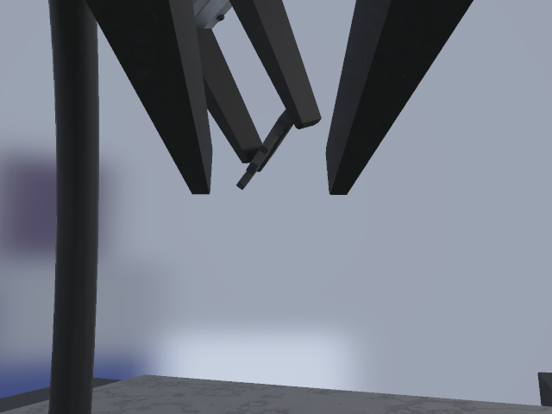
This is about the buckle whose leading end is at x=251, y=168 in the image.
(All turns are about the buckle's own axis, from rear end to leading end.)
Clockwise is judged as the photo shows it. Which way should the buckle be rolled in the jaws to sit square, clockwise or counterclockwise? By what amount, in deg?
clockwise, 17.7°

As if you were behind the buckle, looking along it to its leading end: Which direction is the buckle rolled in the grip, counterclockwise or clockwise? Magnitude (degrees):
clockwise, 17.7°
